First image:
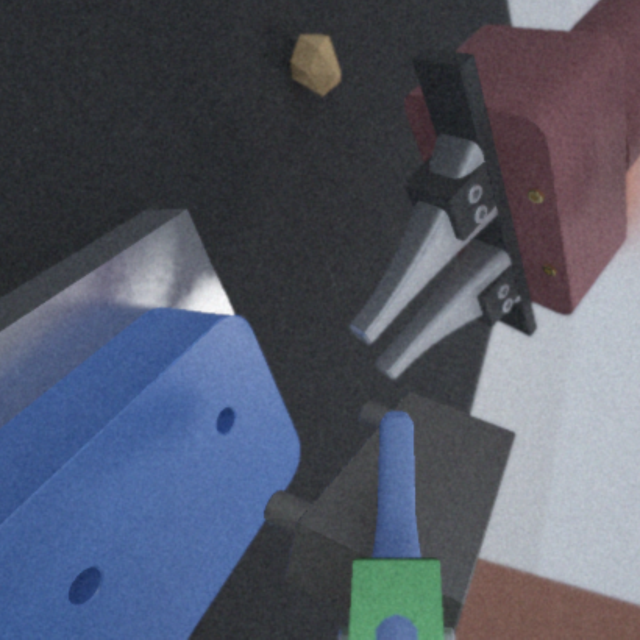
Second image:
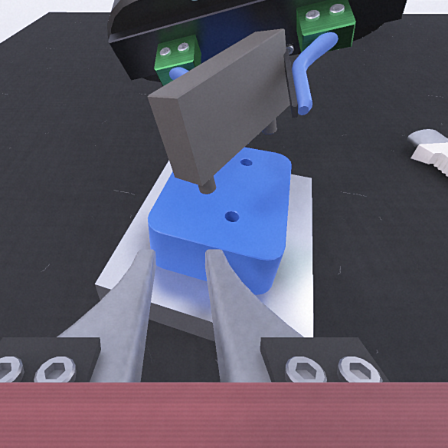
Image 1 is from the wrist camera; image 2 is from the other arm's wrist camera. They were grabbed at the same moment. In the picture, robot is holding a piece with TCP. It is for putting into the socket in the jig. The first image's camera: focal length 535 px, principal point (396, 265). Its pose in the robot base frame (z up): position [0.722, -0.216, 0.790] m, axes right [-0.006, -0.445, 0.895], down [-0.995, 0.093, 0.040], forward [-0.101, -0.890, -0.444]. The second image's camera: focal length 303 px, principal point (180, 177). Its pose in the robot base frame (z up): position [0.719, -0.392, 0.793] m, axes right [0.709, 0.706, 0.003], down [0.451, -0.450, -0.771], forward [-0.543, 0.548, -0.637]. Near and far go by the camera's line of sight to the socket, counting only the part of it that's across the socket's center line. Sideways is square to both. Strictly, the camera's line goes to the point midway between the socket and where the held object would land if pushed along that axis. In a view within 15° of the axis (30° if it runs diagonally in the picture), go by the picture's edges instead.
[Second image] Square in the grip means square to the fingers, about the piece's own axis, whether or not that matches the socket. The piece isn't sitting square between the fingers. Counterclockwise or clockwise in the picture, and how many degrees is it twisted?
Clockwise, 31.7°

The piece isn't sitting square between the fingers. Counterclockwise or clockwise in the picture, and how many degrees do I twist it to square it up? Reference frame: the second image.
Counterclockwise, 31.7°

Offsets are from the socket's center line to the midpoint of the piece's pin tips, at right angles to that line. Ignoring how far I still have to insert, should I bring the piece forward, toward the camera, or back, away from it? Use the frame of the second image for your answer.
I should bring it back.

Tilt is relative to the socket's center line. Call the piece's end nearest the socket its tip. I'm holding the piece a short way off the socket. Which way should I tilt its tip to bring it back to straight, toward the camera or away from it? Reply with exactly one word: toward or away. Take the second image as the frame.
away

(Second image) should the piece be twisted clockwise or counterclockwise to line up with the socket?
counterclockwise

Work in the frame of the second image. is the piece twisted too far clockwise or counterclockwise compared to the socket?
clockwise

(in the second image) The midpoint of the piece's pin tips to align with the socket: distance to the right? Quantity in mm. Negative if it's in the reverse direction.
1

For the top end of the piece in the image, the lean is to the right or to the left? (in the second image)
left

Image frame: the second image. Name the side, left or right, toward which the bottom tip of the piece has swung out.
right

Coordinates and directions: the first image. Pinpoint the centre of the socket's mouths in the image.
(165, 492)

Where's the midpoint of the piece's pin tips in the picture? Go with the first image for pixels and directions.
(324, 450)

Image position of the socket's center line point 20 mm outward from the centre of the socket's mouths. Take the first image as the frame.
(236, 515)

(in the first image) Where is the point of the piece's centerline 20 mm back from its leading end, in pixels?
(408, 487)

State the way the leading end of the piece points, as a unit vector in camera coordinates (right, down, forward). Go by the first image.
[-0.91, -0.28, 0.29]

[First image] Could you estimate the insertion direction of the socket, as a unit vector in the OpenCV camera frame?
[-0.90, -0.04, 0.44]

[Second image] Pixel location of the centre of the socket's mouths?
(240, 186)

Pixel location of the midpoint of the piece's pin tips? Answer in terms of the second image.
(241, 158)

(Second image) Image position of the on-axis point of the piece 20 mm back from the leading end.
(232, 109)

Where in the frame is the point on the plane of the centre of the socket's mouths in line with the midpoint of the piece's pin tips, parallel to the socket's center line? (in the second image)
(232, 213)

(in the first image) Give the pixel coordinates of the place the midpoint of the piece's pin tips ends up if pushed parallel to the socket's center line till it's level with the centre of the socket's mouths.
(222, 426)

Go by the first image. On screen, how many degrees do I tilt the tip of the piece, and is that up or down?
8.5°, down

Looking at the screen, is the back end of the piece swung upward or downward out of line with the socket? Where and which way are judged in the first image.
downward

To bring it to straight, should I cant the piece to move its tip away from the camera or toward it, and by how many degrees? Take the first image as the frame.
Tip away from the camera, 14.1°

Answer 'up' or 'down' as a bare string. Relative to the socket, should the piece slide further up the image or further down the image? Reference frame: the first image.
down

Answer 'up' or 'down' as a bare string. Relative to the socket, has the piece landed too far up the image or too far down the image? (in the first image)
up
